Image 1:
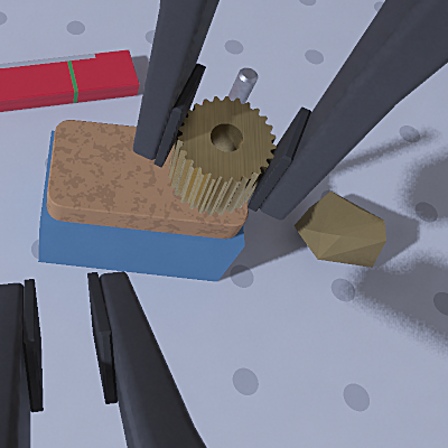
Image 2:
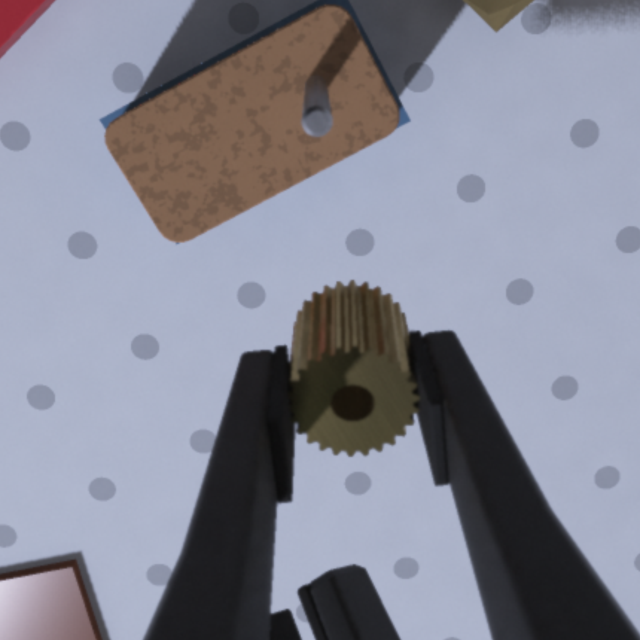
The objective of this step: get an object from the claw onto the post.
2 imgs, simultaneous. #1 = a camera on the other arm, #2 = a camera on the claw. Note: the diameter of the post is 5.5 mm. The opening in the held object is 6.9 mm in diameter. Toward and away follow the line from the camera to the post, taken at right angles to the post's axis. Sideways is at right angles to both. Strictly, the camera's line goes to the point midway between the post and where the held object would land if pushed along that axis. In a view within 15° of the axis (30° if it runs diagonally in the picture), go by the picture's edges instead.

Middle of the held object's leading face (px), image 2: (350, 330)
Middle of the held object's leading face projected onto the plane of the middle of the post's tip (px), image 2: (349, 322)
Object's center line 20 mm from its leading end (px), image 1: (226, 138)
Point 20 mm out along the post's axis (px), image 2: (317, 143)
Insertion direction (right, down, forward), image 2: [-0.04, -0.22, 0.97]
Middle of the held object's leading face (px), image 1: (211, 175)
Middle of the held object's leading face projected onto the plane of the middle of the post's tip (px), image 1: (207, 182)
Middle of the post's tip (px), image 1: (249, 73)
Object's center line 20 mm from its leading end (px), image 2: (352, 401)
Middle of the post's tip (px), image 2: (317, 122)
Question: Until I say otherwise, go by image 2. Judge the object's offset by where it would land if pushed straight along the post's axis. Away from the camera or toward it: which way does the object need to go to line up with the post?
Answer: toward
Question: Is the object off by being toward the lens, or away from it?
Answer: Away from the lens, 38.1 mm.
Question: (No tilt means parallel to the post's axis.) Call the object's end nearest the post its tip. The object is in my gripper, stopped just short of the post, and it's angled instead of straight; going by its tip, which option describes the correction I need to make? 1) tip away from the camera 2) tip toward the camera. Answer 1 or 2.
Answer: 1
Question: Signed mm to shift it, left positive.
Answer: 2.4 mm
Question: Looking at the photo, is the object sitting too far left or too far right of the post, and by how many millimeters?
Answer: Too far right, 2.4 mm
